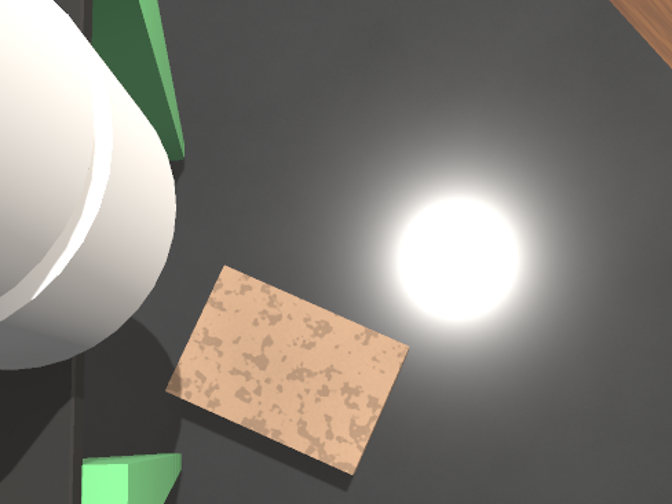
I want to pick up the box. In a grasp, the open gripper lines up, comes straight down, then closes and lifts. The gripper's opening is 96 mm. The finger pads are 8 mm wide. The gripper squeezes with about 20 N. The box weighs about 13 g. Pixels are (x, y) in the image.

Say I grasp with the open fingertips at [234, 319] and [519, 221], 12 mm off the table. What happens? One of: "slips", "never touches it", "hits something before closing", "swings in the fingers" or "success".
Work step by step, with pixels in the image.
Way in: a finger hits the box at [232, 325].
Answer: hits something before closing
